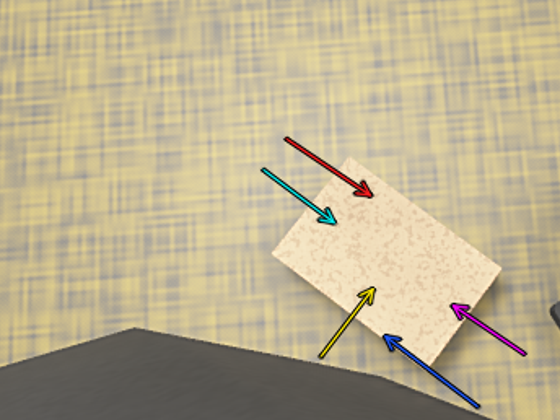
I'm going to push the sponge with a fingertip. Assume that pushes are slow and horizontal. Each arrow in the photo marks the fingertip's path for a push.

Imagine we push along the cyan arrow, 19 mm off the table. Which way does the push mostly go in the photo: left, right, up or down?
right

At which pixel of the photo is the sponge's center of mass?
(388, 264)

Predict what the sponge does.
It slides along with almost no turn.
